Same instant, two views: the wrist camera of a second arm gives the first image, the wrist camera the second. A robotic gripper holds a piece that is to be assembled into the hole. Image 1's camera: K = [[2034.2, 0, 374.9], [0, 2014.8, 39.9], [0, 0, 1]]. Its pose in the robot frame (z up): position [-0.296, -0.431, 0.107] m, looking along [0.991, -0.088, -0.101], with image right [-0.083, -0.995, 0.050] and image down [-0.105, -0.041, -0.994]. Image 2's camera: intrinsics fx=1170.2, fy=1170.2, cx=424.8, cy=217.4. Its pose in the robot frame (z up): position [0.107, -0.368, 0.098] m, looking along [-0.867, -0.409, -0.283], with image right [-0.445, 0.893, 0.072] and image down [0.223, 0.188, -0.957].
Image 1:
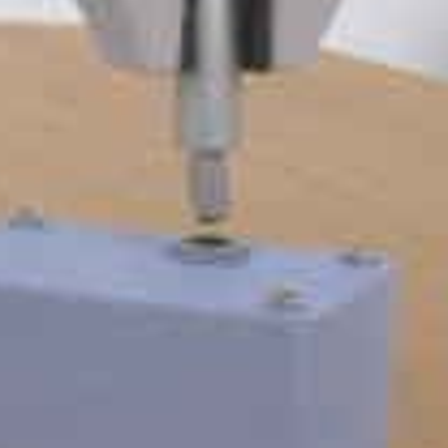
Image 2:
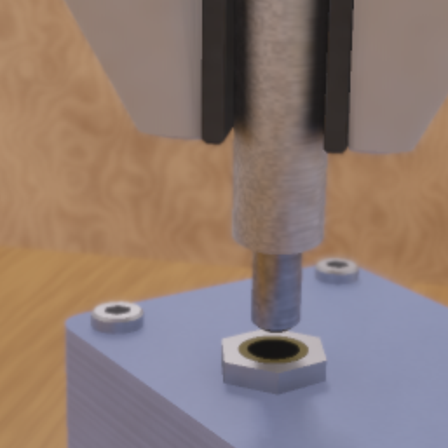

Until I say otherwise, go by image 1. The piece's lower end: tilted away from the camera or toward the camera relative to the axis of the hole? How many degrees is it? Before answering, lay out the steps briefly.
If it were straight, the piece would be seen about 79° from end-on
It's seen about 85° from end-on
Its tail end leans 85 - 79 = 6° away from the camera, so its lower end points toward the camera
=> Toward, 6°
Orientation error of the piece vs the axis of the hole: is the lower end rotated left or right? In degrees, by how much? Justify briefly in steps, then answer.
Lower end at [209, 221]
30 mm back along its center line: [206, 22]
If it were straight, that would be at [218, 23]
The difference has a component of 11.8 px left
At about 6.76 px/mm, that's 11.8 / 6.76 = 1.7 mm
Its tail end leans asin(1.7 / 30) = 3° that way, so its lower end points right
=> Right, 3°
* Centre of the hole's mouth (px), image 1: [209, 241]
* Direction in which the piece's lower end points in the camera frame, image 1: [0.02, 1.00, 0.00]
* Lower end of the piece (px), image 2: [275, 324]
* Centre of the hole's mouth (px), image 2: [273, 349]
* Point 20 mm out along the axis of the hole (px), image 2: [280, 177]
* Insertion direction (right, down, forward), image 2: [-0.07, 0.96, 0.28]
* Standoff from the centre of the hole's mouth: 3.0 mm
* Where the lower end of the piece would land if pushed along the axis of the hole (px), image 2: [274, 349]
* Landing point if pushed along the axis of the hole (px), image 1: [208, 241]
